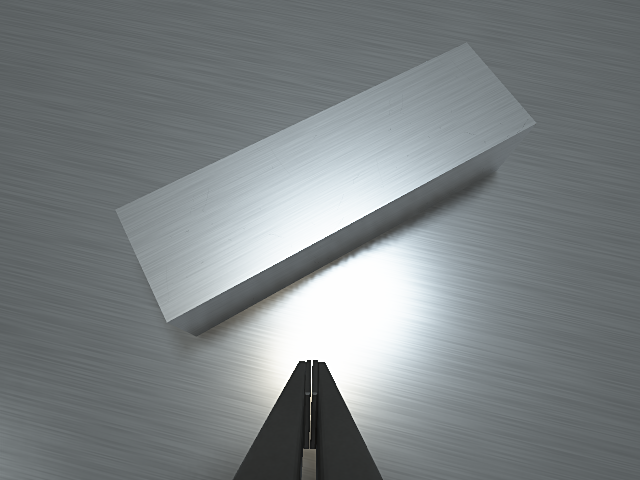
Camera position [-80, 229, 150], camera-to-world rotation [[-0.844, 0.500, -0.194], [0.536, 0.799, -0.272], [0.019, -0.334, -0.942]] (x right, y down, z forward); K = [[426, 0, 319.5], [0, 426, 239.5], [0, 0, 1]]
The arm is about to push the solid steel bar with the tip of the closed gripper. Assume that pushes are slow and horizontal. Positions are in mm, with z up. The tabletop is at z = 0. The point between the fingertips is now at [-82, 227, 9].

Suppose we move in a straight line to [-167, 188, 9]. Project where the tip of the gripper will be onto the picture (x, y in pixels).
[448, 162]

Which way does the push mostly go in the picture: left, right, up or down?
up

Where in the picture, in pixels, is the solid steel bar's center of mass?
[333, 187]

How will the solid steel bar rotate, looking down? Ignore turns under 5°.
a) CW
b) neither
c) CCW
c
